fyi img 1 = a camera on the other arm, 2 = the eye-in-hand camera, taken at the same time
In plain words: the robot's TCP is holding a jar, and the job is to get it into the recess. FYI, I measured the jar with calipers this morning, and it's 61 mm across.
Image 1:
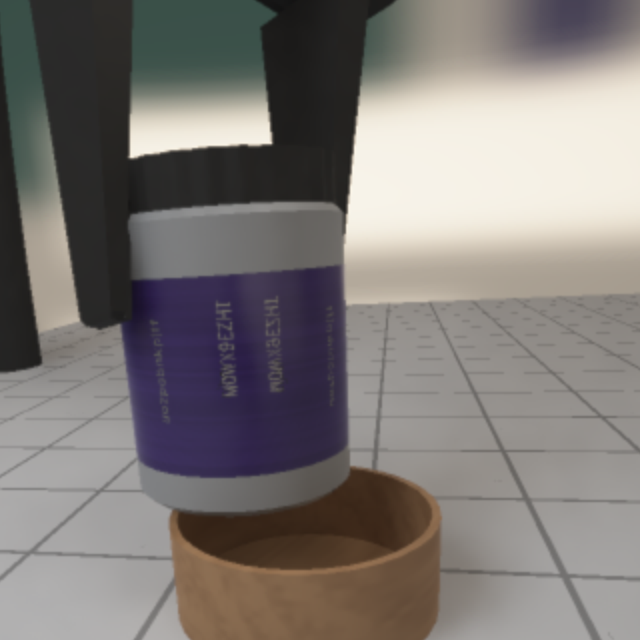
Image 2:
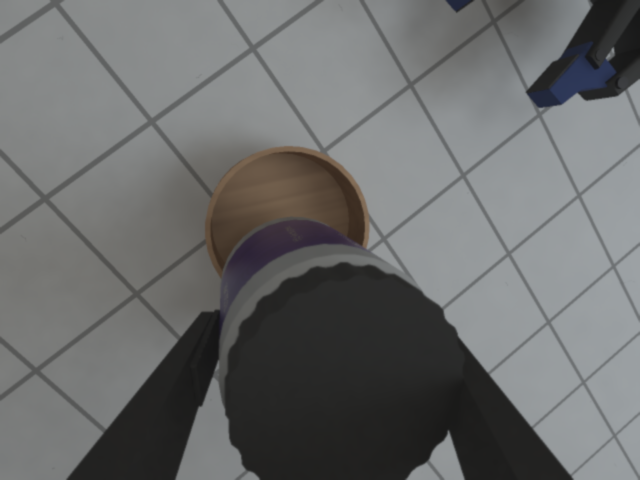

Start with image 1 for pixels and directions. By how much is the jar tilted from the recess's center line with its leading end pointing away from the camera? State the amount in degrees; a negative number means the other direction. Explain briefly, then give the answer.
If it were straight, the jar would be seen about 70° from end-on
It's seen about 71° from end-on
Its tail end leans 71 - 70 = 1° further from the camera, so its leading end points nearer to the camera
Answer: -1

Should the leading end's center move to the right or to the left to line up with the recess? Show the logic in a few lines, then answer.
Leading end at [245, 478], recess at [302, 508]
Gap along the axis ≈ 3.0 mm
Pushed straight in, it lands at [246, 487]
Its miss has a component of 54.8 px to the left
Scale that way ≈ 3.53 px/mm
Offset = 54.8 / 3.53 = 15.5 mm
Answer: Right

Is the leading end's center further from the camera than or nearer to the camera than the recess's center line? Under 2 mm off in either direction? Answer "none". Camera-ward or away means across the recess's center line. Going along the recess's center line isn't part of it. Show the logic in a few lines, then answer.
Image 1: leading end at [245, 478], recess at [302, 508]
Image 2: leading end at [292, 285], recess at [291, 231]
Let g be the gap along the axis, d the offset away from image 1's camera, and s the offset to the right in image 1
s ≈ -15.5 mm
In image 1 it looks 9.4 mm out along the axis: 0.92 g + 0.4 d + 0.02 s = 9.4
In image 2 it looks 17.2 mm across the axis (down is positive): 1.0 d + 0.02 s = 17.2
Solving: g = 2.9 mm, d = 17.5 mm
Answer: Further
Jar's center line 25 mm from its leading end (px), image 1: [239, 395]
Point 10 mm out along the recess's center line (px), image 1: [301, 473]
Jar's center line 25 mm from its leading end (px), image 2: [303, 305]
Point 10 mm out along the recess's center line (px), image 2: [295, 234]
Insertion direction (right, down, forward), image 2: [-0.24, -0.17, 0.96]
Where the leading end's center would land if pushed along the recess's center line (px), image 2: [291, 283]

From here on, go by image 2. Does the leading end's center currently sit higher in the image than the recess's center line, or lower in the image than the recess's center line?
Lower
